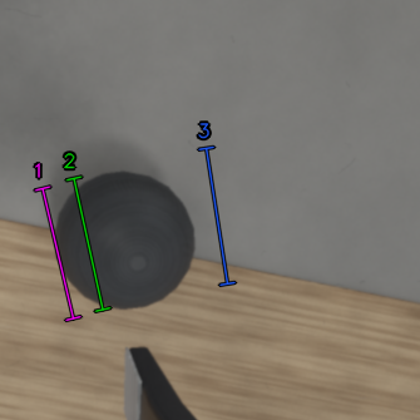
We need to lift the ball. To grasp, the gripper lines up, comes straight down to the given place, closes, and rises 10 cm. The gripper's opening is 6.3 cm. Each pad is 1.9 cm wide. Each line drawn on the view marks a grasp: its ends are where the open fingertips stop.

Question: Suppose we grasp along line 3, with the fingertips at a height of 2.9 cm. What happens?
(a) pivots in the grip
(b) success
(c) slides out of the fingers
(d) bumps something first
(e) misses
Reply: e
